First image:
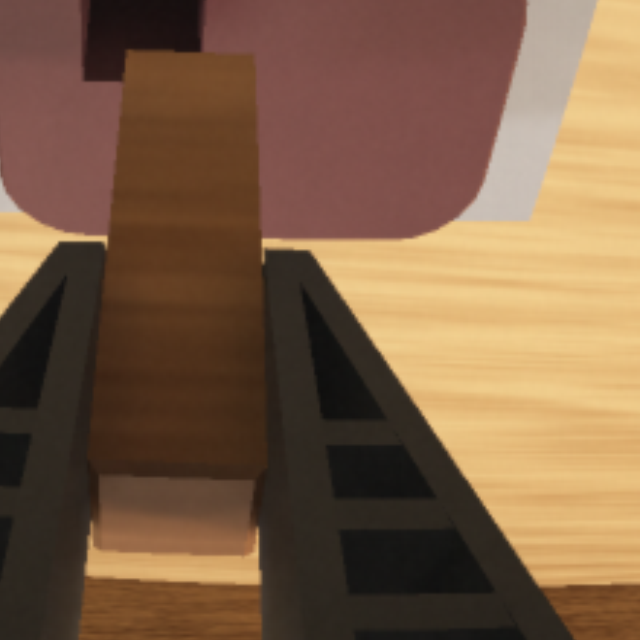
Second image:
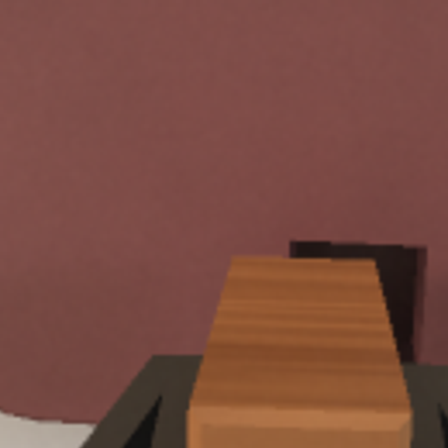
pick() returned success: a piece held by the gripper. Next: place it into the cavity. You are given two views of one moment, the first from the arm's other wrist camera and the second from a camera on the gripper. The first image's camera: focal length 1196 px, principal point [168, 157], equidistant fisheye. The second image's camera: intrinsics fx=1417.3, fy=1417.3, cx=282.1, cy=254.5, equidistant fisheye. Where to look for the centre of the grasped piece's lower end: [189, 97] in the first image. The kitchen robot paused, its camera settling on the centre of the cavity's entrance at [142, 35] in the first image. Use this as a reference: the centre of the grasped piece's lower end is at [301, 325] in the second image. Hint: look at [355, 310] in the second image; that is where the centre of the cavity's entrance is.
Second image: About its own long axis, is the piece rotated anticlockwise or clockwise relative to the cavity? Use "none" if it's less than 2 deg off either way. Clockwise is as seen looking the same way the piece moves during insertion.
none
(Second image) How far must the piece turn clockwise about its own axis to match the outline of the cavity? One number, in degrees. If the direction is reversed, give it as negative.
0.4
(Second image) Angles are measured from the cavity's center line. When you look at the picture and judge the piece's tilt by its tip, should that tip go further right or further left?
The tip should go further right.
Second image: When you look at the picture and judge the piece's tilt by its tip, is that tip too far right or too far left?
The tip is too far left.
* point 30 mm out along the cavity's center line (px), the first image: [136, 210]
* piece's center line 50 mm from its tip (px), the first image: [176, 464]
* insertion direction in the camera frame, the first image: [0.00, -0.68, 0.73]
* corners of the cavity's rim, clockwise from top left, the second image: [290, 240], [427, 246], [419, 380], [284, 373]
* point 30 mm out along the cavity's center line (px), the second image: [356, 376]
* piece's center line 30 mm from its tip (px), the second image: [299, 408]
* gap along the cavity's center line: 11.1 mm
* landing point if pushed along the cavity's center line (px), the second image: [304, 304]
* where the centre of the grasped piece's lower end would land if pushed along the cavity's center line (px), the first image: [188, 38]
